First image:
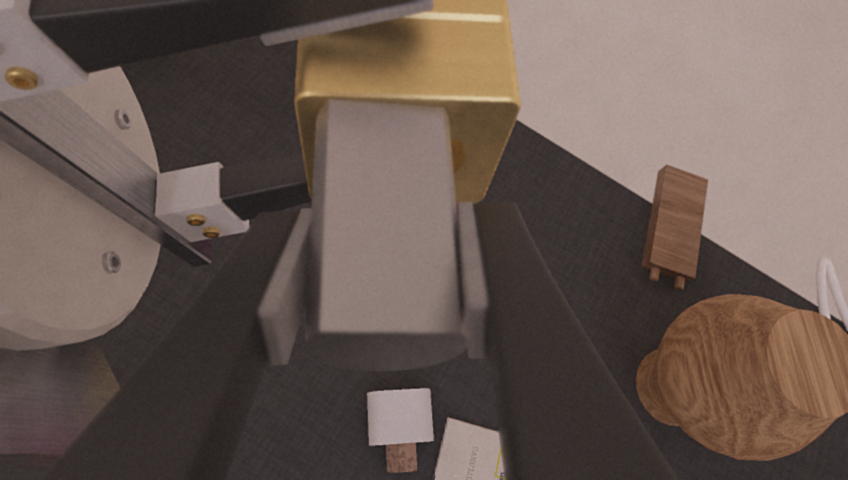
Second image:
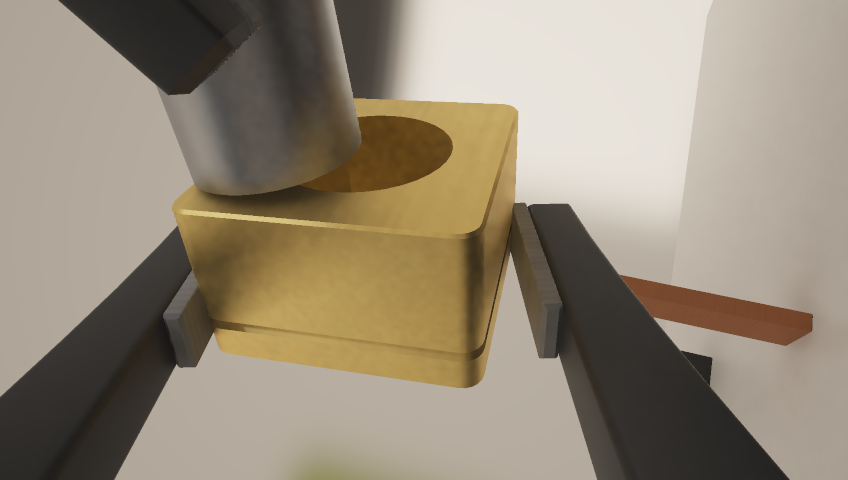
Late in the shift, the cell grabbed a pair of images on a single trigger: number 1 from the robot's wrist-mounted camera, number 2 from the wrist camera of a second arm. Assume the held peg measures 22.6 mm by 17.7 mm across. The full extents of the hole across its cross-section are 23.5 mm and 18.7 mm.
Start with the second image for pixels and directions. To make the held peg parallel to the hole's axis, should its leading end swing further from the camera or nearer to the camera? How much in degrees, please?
2° further

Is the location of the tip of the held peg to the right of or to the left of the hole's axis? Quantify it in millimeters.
11 mm left

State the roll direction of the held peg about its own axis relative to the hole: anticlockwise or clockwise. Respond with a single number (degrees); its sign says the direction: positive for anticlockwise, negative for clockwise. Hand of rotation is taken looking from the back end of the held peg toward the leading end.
-3

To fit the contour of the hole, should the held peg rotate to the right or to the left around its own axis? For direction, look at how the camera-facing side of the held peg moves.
right

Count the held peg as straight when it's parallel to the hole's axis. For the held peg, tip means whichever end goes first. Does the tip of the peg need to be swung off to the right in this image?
No.
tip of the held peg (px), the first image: [383, 128]
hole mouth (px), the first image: [403, 158]
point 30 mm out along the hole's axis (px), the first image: [408, 311]
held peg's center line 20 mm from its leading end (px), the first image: [384, 230]
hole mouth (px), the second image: [365, 149]
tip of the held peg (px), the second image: [277, 153]
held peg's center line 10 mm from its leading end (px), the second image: [255, 78]
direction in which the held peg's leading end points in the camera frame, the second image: [0.14, 0.83, 0.54]
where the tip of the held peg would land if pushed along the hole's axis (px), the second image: [278, 158]
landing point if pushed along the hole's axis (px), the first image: [383, 125]

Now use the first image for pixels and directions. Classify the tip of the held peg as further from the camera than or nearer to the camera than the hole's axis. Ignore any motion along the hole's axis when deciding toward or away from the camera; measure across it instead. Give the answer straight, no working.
nearer

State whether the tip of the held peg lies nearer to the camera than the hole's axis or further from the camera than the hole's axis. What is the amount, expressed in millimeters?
11 mm nearer
